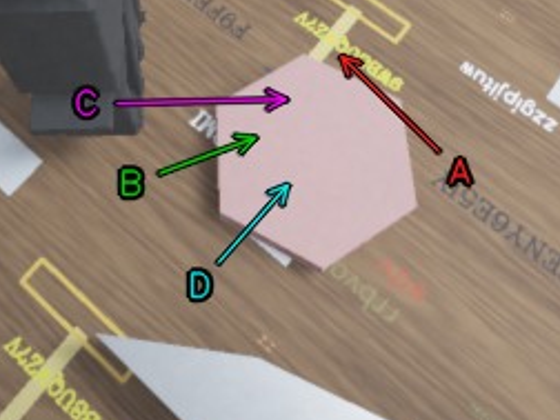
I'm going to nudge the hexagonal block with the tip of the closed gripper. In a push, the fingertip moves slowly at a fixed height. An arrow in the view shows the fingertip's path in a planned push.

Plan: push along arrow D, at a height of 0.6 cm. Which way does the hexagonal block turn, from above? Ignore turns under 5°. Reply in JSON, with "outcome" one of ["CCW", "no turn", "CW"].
{"outcome": "no turn"}
